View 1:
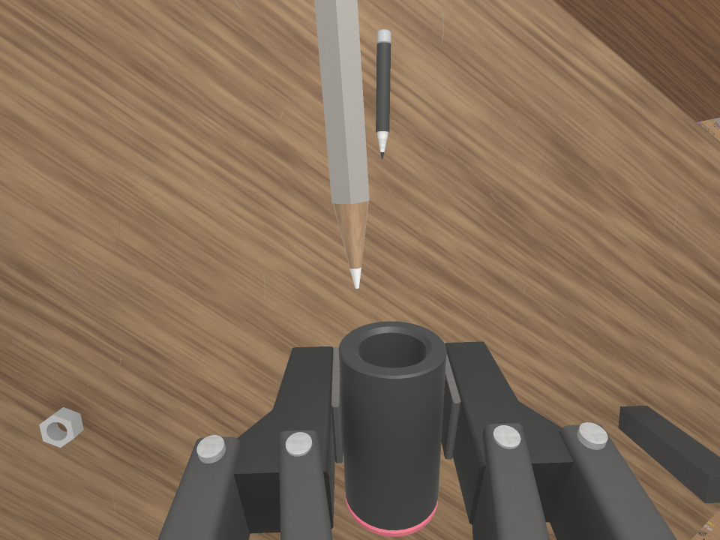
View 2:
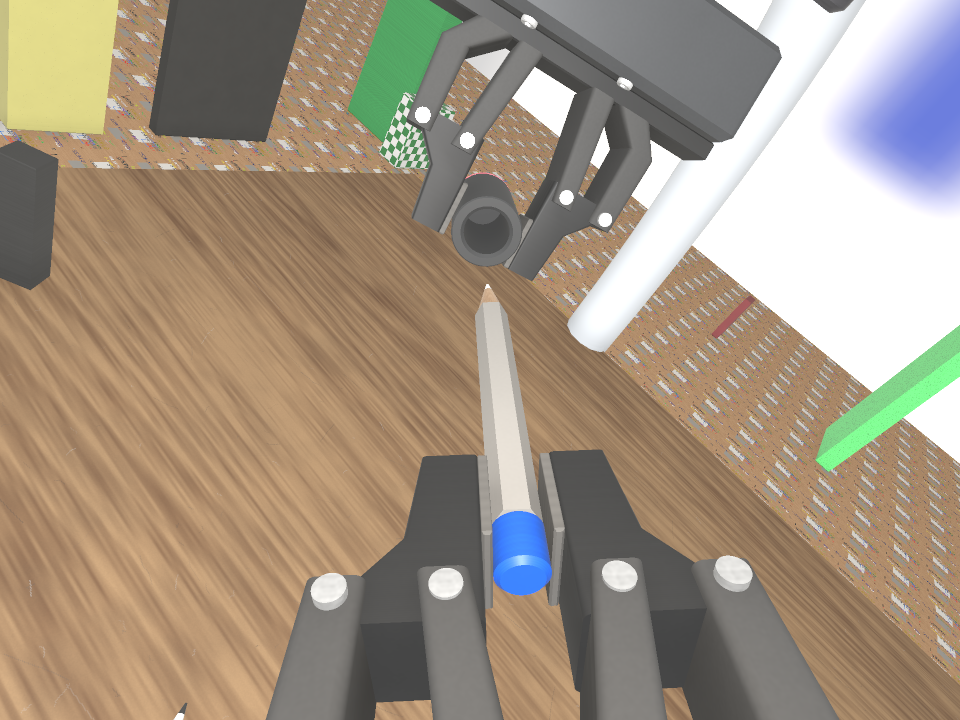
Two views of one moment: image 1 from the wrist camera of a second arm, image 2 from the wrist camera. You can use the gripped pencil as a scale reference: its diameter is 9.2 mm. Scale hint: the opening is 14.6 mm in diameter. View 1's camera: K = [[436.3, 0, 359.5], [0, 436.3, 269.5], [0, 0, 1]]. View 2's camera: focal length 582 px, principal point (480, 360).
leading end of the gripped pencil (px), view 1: (357, 287)
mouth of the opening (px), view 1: (392, 345)
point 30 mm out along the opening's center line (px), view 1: (393, 204)
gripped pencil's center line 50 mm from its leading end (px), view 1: (339, 49)
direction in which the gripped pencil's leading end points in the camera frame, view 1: [0.07, 0.95, 0.30]
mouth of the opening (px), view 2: (486, 232)
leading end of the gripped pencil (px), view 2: (487, 285)
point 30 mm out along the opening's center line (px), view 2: (491, 262)
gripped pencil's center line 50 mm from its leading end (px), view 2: (497, 371)
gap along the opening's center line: 8 mm
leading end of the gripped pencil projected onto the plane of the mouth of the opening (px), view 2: (486, 276)
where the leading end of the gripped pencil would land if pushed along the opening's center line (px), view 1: (357, 318)
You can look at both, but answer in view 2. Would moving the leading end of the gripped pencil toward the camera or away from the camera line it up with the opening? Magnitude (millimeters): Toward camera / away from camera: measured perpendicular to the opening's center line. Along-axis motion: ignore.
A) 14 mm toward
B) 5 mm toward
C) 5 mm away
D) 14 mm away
A
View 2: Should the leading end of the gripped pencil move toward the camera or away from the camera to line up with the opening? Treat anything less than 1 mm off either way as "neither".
toward
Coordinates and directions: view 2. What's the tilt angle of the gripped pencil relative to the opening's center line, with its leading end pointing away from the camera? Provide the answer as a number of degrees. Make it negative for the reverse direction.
-4
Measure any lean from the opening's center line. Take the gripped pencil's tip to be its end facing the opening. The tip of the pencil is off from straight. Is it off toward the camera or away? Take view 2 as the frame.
toward
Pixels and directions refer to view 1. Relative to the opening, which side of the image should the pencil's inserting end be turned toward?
Left
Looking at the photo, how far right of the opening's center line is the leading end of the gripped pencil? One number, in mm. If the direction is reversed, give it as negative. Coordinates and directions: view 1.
-8
